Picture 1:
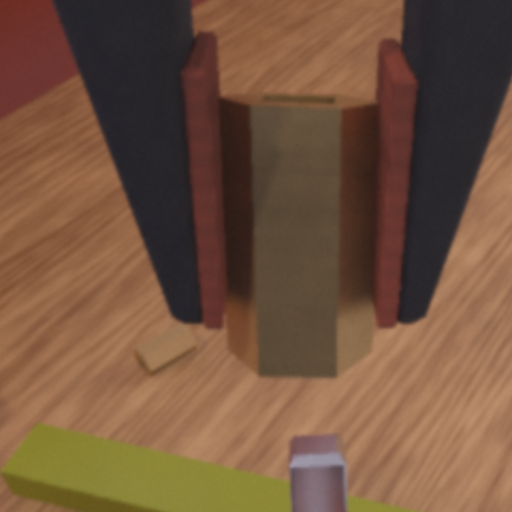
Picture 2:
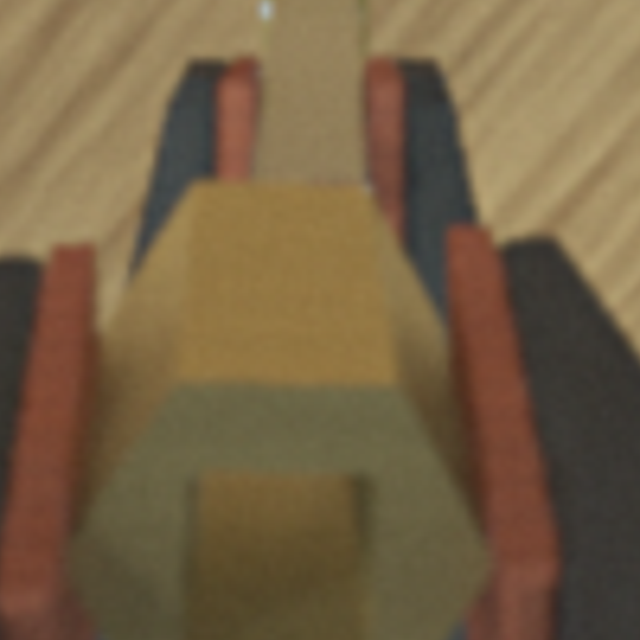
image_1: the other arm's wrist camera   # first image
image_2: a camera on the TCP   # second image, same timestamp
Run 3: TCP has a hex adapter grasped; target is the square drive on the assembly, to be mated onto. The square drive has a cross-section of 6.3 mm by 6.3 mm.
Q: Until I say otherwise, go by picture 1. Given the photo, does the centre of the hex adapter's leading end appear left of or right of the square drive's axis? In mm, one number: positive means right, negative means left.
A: -1.4

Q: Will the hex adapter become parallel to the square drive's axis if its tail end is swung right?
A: No

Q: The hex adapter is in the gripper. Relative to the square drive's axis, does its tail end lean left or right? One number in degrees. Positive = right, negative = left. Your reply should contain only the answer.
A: 2

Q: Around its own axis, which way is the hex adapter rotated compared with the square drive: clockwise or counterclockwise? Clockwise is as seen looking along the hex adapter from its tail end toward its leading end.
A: Clockwise

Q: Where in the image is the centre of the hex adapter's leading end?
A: (300, 353)

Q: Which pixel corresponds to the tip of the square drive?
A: (316, 444)

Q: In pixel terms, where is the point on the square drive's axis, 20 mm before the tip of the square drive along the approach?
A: (311, 273)

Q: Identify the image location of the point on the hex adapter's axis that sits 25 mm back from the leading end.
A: (299, 106)

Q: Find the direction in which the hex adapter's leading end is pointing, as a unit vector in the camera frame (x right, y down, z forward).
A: [-0.04, 0.91, 0.42]

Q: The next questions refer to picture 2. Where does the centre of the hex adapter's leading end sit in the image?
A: (275, 322)

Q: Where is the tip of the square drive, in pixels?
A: (309, 248)

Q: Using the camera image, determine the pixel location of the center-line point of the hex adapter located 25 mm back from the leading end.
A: (279, 556)

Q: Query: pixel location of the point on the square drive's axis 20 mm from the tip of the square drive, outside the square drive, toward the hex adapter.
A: (304, 391)

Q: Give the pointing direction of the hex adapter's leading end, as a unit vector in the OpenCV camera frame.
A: [-0.11, -0.14, 0.98]

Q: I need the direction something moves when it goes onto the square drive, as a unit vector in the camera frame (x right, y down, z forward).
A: [-0.08, -0.14, 0.99]

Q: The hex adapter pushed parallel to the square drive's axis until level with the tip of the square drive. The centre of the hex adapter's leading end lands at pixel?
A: (280, 249)

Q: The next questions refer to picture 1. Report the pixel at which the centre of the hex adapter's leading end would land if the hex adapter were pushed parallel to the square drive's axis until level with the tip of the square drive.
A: (303, 444)

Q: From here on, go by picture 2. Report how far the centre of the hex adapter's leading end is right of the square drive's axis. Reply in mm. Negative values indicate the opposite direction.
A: -1.4
